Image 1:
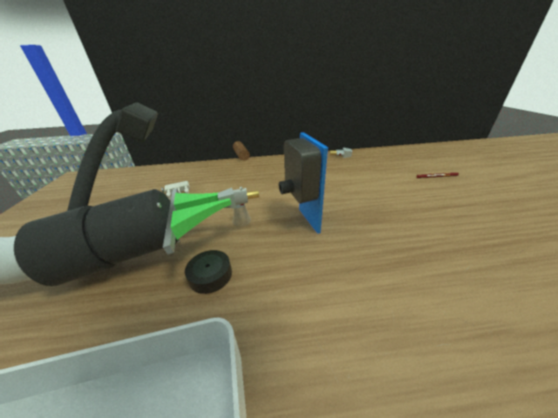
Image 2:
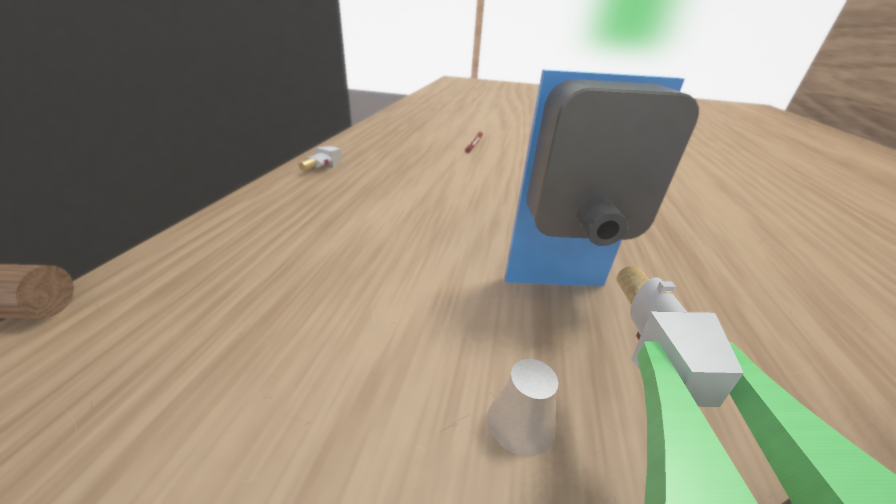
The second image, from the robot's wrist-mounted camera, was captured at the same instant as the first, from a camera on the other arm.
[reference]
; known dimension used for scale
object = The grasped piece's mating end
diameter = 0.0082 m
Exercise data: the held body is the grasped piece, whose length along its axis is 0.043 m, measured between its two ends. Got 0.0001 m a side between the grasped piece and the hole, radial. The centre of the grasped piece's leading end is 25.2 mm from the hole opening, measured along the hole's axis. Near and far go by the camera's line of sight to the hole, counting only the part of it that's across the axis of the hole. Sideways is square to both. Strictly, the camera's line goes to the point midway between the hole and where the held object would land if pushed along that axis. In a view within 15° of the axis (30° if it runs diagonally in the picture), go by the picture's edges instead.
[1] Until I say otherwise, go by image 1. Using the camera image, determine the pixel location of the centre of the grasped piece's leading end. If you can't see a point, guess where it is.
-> (258, 193)

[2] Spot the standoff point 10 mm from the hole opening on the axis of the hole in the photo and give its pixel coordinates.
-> (271, 189)

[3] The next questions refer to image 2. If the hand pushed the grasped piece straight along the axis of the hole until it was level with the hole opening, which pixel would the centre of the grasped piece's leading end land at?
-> (600, 235)

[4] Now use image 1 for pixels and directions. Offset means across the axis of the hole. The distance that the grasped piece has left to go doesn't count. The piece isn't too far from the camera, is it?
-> Yes, it is.

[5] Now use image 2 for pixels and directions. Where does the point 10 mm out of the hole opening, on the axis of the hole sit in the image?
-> (618, 244)

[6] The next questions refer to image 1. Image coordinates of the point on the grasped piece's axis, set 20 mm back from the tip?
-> (240, 196)

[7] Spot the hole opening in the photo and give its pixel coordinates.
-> (280, 188)

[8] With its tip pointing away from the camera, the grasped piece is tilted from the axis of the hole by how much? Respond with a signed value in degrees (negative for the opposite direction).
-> -1

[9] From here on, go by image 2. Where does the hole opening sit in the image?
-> (608, 230)

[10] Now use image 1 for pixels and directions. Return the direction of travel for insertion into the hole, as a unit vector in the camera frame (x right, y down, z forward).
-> [0.94, -0.22, 0.25]

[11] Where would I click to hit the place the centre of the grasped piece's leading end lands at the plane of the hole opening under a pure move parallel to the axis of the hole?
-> (279, 189)

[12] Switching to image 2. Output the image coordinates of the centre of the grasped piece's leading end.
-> (628, 275)

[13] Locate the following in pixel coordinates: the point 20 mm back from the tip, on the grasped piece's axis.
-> (657, 318)

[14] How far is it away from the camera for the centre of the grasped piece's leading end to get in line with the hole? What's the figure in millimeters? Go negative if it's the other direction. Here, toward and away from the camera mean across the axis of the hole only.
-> -0.4
